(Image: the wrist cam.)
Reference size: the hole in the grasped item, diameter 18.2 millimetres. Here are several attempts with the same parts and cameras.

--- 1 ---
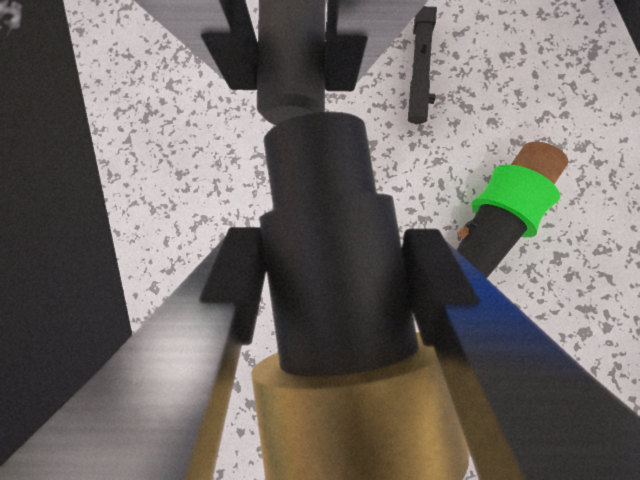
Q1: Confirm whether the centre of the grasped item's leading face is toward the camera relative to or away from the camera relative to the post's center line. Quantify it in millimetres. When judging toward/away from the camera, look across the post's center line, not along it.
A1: toward, 9.2 mm
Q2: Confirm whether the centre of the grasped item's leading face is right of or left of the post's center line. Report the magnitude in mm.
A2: right, 5.9 mm
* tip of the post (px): (290, 117)
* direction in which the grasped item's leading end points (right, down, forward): [-0.15, -0.99, 0.08]

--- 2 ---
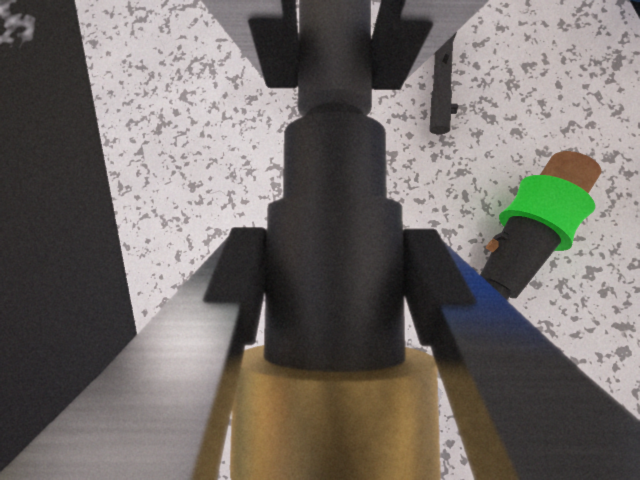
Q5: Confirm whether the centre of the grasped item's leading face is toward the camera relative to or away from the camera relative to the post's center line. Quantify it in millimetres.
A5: 0.0 mm
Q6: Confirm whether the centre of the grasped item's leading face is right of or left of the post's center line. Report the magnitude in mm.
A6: 0.0 mm
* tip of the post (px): (334, 116)
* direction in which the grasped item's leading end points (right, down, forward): [0.01, -0.99, 0.12]

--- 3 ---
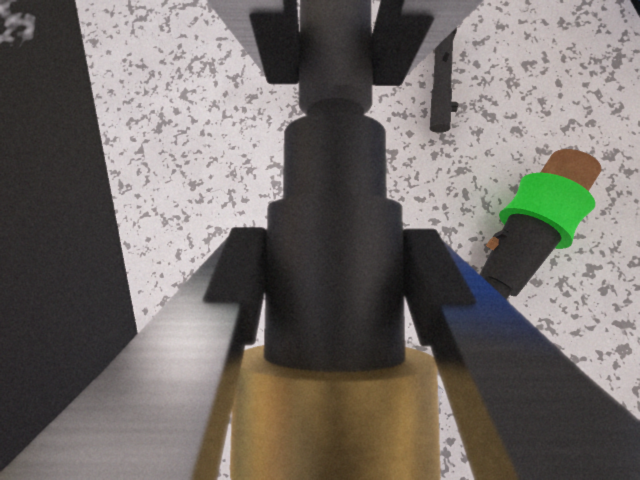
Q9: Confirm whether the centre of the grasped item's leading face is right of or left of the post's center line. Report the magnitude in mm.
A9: left, 0.2 mm
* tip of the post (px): (335, 112)
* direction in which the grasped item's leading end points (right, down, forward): [0.01, -0.99, 0.12]

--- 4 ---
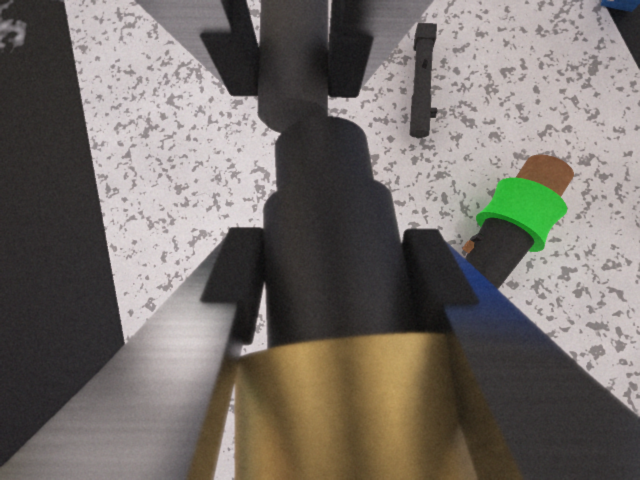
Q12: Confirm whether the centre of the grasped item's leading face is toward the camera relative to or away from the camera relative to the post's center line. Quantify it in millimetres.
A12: away, 2.9 mm
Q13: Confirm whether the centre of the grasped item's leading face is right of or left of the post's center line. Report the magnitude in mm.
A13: right, 7.2 mm
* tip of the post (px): (292, 123)
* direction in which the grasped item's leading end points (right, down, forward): [-0.09, -0.92, 0.39]

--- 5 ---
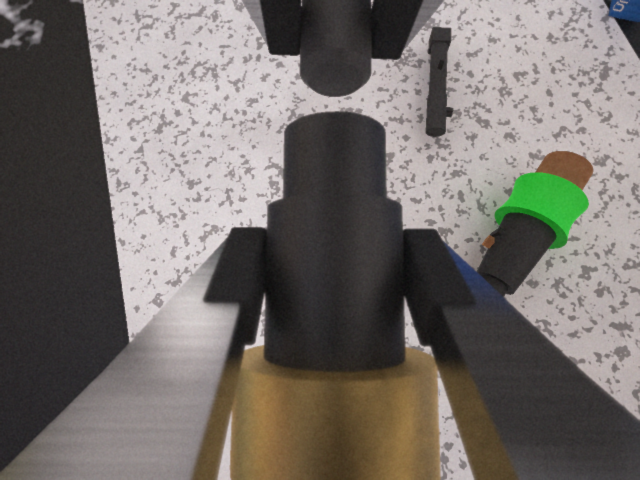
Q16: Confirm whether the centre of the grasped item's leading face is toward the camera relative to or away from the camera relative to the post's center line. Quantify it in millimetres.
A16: toward, 0.1 mm
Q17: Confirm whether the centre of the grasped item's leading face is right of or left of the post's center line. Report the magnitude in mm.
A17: 0.0 mm
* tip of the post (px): (335, 80)
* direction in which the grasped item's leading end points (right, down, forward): [0.01, -0.99, 0.12]

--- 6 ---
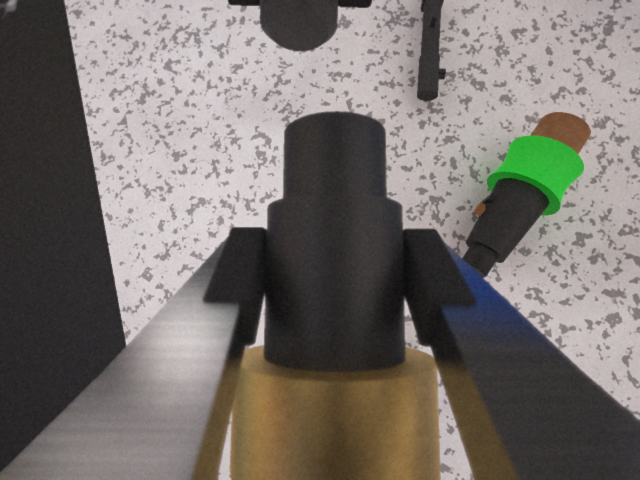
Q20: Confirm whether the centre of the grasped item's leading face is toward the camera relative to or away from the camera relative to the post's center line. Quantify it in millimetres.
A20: away, 6.0 mm
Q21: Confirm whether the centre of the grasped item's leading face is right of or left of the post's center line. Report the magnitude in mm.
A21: right, 8.5 mm
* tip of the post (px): (298, 32)
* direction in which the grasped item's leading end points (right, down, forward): [0.01, -0.99, 0.12]

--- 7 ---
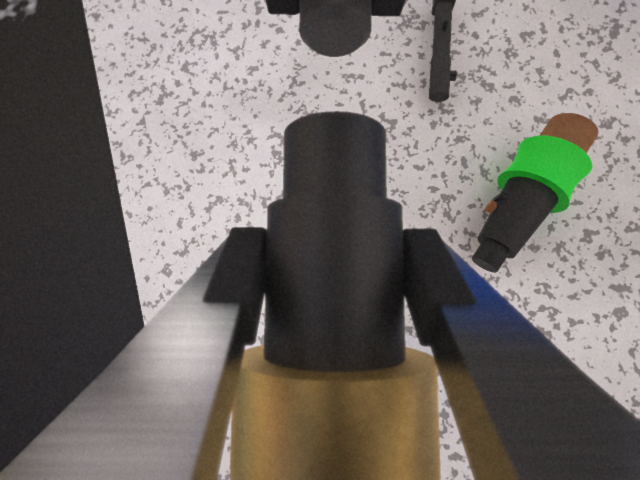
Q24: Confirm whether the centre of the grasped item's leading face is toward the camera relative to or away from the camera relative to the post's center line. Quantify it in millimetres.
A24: away, 0.2 mm
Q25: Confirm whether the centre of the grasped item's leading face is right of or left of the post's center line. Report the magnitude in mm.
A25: left, 0.1 mm
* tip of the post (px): (335, 39)
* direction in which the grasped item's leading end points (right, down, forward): [0.01, -0.99, 0.12]

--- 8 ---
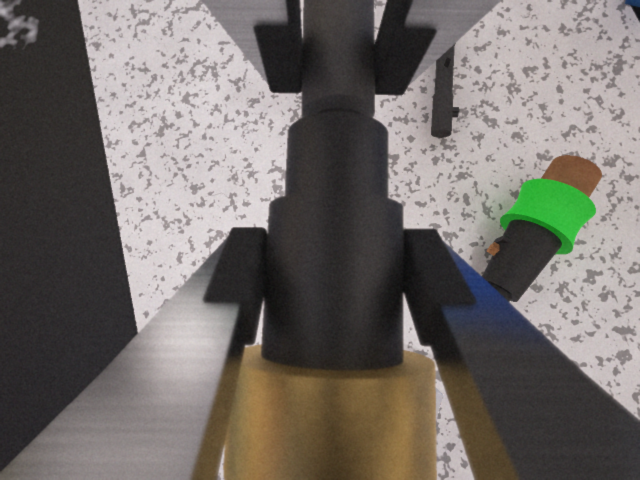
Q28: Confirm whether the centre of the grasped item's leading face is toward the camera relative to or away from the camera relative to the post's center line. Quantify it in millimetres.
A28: toward, 0.2 mm
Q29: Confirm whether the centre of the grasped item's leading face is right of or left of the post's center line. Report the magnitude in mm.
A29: 0.0 mm
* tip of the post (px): (337, 121)
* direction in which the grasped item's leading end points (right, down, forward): [0.03, -0.99, 0.14]
